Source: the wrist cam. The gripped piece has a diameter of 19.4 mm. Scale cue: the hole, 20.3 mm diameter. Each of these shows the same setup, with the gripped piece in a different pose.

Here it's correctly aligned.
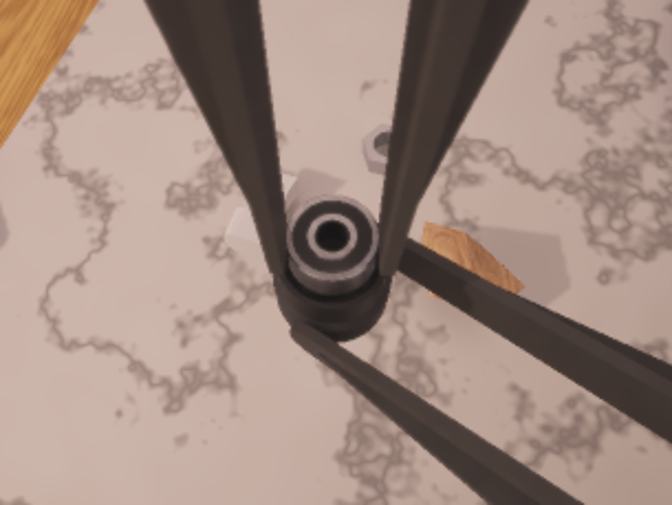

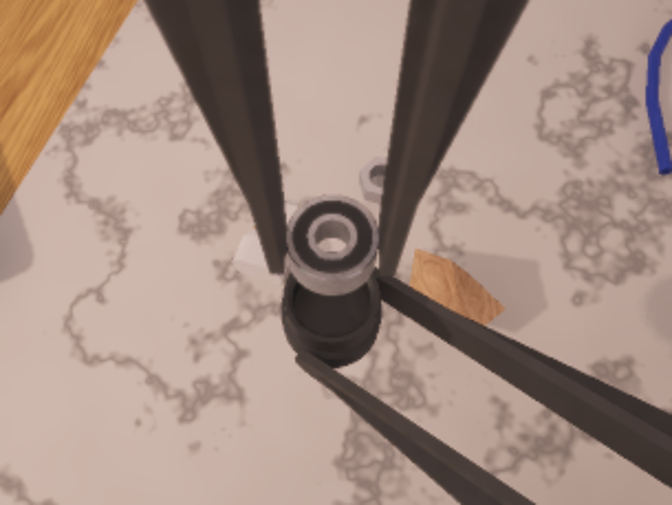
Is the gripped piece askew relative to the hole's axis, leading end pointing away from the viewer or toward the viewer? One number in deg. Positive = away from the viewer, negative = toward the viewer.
0.1

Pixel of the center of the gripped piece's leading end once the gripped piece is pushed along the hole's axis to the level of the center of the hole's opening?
(331, 296)

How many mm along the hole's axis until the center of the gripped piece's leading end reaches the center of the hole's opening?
29 mm

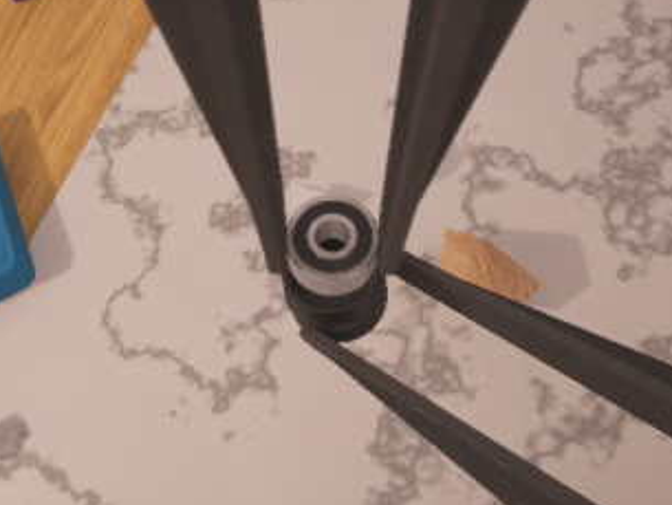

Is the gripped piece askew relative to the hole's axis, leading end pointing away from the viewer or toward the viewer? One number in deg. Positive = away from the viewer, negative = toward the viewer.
2.2

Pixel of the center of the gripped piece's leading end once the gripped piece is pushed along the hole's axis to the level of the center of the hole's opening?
(342, 289)

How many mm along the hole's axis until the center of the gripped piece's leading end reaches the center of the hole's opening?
23 mm

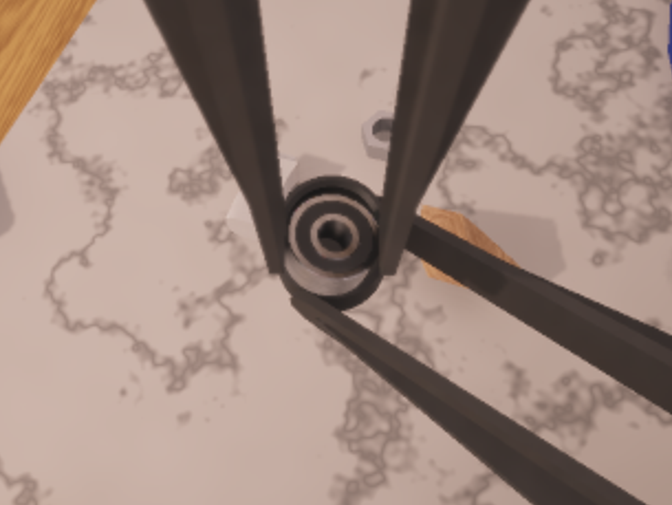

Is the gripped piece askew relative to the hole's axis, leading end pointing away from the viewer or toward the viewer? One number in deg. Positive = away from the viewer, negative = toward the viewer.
-0.6

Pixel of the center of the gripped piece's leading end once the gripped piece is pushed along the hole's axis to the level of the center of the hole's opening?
(326, 259)

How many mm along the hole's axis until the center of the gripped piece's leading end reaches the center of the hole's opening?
3 mm

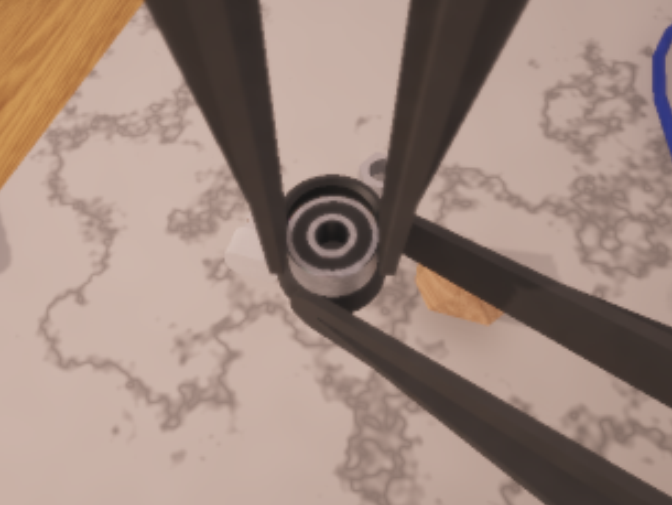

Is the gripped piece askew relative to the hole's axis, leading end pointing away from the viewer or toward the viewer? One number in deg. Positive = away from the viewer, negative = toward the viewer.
2.2

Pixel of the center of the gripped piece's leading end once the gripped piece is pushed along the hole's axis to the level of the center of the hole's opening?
(332, 257)

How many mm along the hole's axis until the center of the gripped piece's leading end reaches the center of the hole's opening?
1 mm

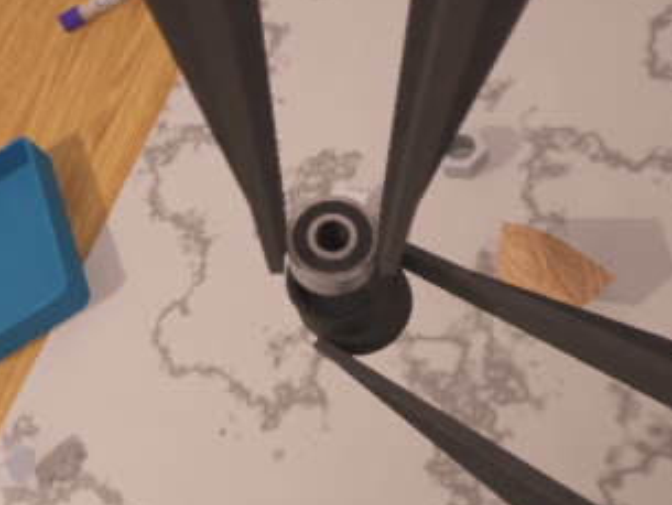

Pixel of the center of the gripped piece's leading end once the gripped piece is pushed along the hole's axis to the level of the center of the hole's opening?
(343, 270)

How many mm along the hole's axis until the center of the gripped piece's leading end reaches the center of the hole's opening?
10 mm
